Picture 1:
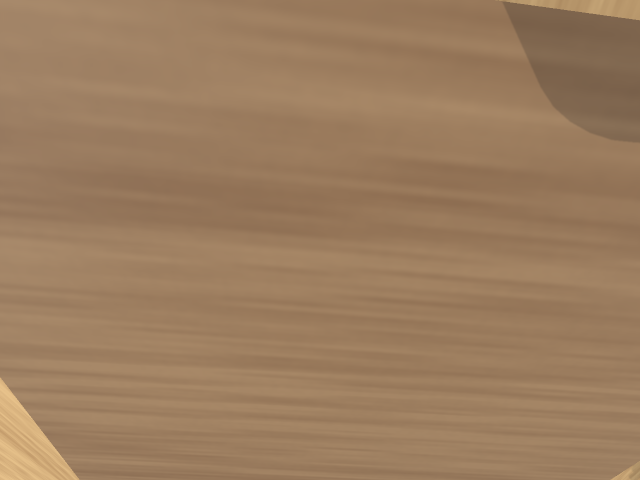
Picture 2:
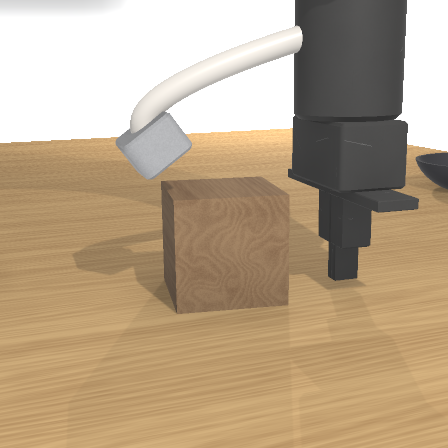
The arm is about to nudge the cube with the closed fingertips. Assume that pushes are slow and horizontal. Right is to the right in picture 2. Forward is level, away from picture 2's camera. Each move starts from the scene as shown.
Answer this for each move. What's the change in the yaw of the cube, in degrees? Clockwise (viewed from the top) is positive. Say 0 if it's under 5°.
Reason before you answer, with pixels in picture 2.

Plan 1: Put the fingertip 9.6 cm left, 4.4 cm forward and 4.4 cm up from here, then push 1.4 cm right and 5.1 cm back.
Center of mass: [222, 240]
Path: [187, 194] to [206, 210]
Looking along the push, its line passes 0.8 cm right of the center of mass.
Pushing on the right turns it counterclockwise.
Answer: -13

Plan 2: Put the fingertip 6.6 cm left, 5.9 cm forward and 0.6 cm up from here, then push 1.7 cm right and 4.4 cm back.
Center of mass: [222, 240]
Path: [232, 243] to [261, 261]
Looking along the push, its line passes 3.1 cm left of the center of mass.
Pushing on the left turns it clockwise.
Answer: 28
